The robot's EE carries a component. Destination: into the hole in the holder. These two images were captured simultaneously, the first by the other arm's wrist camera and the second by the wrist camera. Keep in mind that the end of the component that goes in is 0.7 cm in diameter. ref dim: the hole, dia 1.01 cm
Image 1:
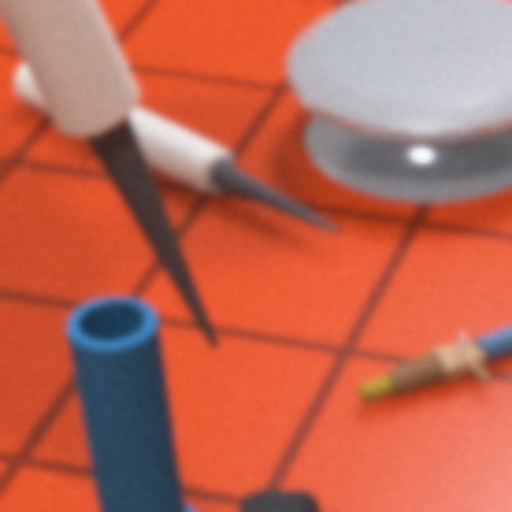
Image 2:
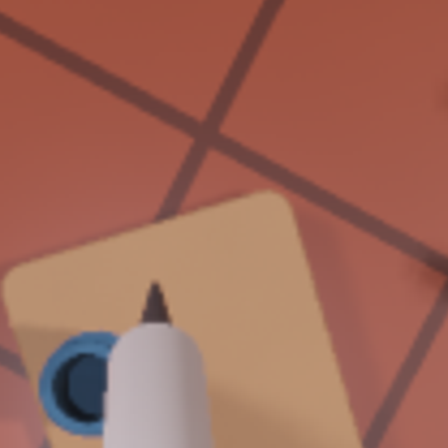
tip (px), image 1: (215, 345)
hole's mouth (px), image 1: (112, 321)
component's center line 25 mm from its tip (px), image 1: (149, 213)
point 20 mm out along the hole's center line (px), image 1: (93, 207)
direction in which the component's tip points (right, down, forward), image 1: [0.28, 0.66, 0.70]
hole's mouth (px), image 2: (86, 388)
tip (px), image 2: (155, 285)
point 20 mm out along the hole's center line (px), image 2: (80, 390)
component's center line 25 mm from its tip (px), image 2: (156, 331)
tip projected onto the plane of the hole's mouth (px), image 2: (155, 286)
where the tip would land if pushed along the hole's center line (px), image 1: (215, 347)

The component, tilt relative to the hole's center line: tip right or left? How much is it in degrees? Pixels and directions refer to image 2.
0 deg

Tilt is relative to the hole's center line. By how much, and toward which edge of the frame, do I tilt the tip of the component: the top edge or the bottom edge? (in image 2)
16° toward the bottom edge

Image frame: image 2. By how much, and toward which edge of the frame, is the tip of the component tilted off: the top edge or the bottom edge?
16° toward the top edge

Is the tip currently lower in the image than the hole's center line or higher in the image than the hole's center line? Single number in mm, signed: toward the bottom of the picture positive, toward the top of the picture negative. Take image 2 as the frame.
-14.6

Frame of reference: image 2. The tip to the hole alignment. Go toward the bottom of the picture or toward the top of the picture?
down

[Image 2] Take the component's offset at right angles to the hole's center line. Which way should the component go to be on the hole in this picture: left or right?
left

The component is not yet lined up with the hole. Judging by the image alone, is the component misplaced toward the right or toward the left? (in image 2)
Toward the right

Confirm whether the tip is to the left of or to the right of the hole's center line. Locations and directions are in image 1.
right

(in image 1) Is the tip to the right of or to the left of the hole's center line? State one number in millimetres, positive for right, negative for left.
14.7

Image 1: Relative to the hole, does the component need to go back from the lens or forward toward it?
Back from the lens, 10.0 mm.

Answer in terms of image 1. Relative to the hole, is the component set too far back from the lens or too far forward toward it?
Too far forward toward the lens, 10.0 mm.
